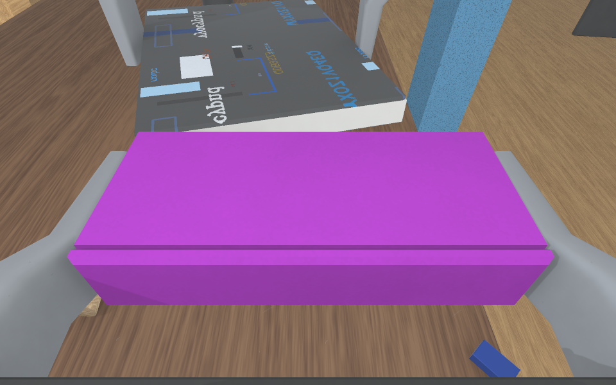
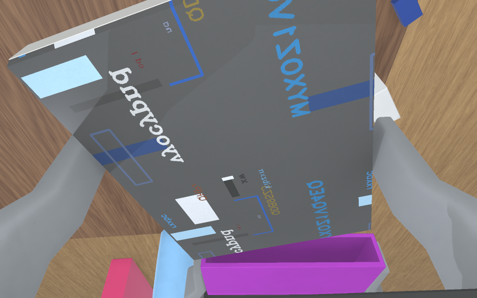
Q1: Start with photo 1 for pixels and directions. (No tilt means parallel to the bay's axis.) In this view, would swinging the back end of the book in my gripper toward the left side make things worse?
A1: Yes
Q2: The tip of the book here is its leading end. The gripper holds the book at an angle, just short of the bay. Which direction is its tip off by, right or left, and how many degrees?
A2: Right, 17 degrees
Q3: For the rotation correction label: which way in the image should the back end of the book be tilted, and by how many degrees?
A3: Right, 17°
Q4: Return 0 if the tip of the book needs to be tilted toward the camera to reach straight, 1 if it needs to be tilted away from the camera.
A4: 1
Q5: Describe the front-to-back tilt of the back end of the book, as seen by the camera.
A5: Leaning away from the camera
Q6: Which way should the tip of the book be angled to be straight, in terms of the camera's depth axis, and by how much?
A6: Away from the camera, 2°
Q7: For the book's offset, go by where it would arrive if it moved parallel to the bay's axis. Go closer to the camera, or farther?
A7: Closer.
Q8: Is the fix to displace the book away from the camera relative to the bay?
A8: No
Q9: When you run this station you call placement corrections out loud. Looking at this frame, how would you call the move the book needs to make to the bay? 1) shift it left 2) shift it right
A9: 2
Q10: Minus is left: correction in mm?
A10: 8.5 mm
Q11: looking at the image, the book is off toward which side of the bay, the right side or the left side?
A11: the left side
